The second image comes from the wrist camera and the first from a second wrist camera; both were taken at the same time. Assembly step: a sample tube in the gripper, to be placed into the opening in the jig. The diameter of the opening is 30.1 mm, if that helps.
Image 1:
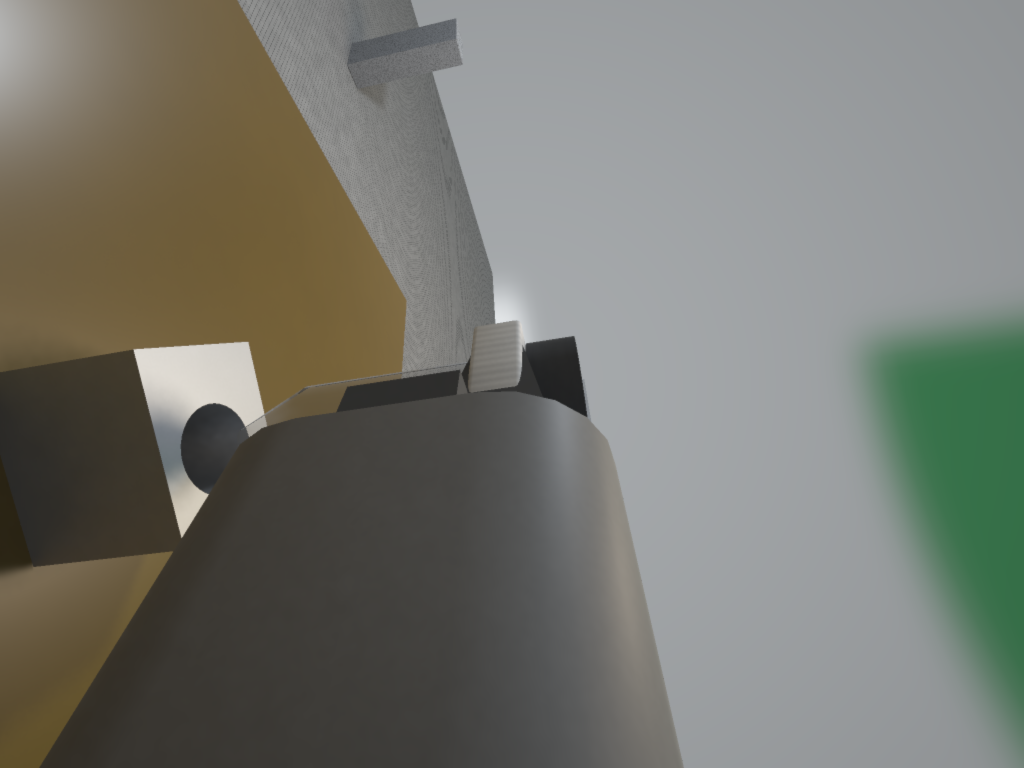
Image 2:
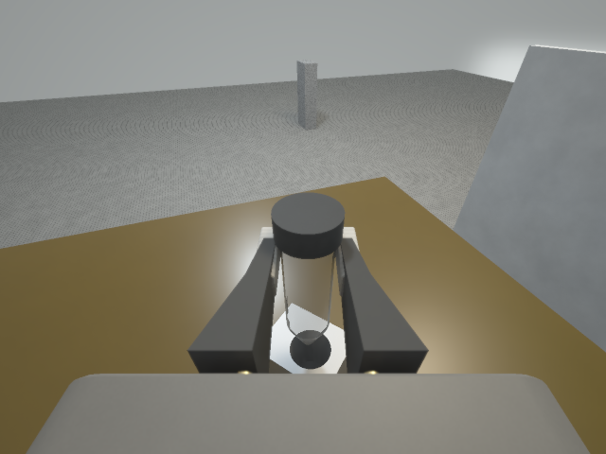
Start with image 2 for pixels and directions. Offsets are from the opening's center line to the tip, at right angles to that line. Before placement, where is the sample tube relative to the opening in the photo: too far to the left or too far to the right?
It's too far to the left.

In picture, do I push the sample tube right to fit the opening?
Yes

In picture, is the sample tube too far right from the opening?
No

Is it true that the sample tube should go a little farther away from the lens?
No
